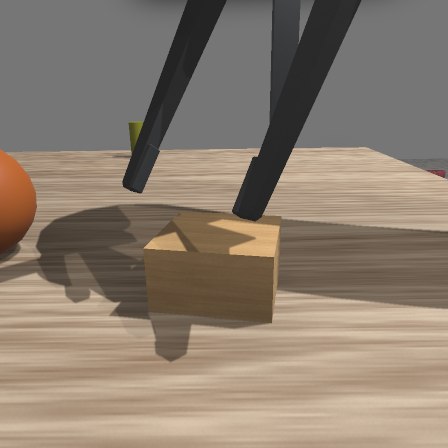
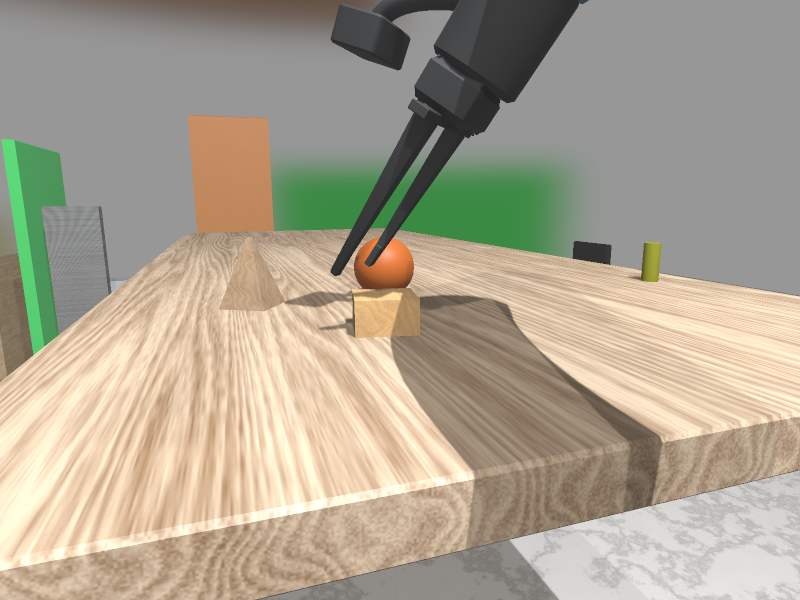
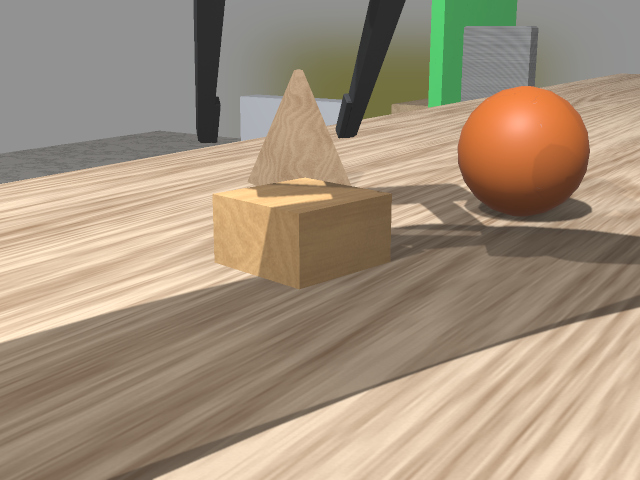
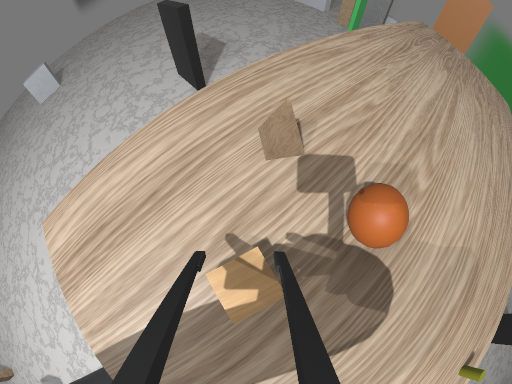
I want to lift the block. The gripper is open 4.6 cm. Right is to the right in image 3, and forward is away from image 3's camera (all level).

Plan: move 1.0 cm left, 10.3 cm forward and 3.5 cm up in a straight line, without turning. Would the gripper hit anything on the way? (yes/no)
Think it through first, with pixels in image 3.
Path of the gripper's tip: [277, 136] to [266, 35]
Height above the table: 4.3 cm to 7.8 cm
Nothing is in the way.
Answer: no
